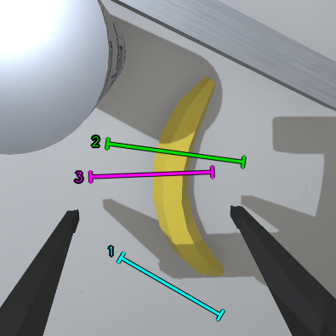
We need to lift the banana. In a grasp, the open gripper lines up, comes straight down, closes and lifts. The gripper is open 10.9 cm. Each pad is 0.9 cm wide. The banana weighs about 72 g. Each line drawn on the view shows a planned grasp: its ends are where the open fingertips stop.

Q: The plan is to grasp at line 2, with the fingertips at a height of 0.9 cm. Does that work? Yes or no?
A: Yes
